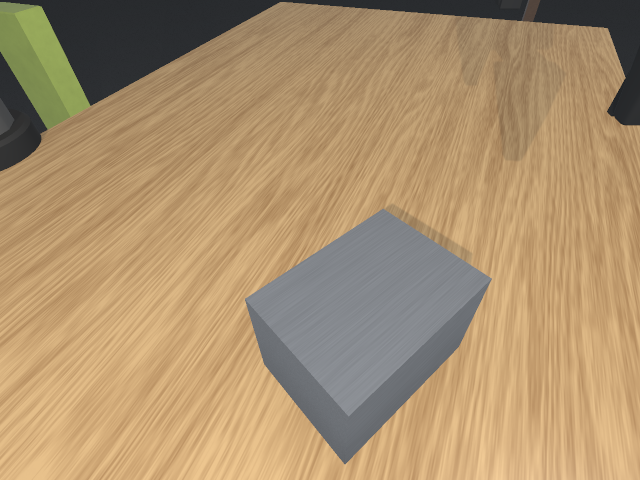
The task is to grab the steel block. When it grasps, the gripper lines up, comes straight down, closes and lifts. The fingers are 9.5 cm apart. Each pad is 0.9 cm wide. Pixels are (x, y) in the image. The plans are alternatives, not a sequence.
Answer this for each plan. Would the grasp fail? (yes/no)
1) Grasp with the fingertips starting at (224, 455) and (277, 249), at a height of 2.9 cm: yes
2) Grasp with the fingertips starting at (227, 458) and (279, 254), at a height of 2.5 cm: yes
